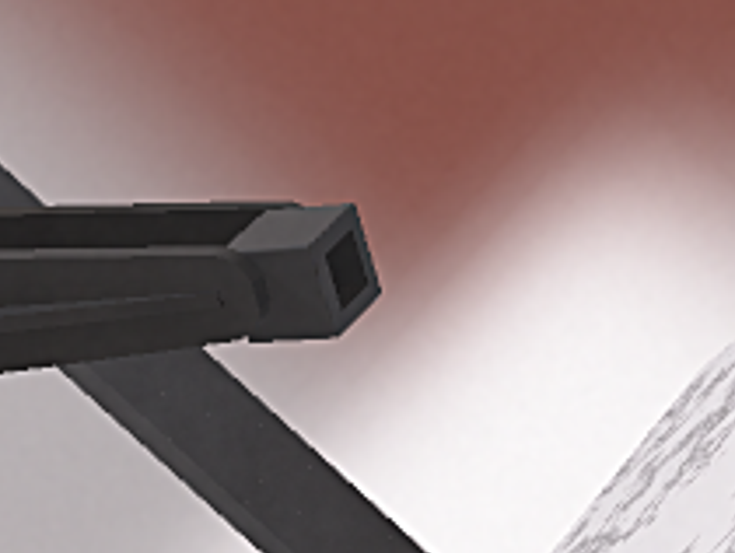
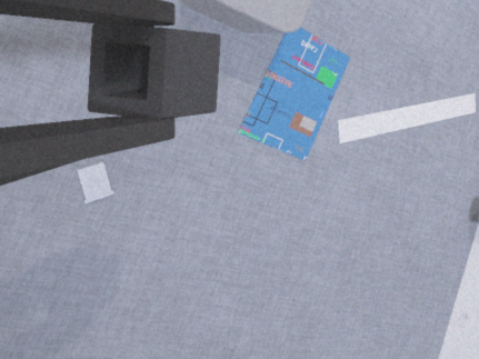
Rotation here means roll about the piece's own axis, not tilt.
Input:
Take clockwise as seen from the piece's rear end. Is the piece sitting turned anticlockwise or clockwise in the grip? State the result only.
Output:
clockwise

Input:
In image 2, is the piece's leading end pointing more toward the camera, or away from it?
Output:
away

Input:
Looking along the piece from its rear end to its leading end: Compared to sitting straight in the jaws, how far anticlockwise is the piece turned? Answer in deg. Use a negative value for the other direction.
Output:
-4

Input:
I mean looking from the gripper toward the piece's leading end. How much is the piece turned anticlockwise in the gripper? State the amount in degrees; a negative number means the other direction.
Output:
-4
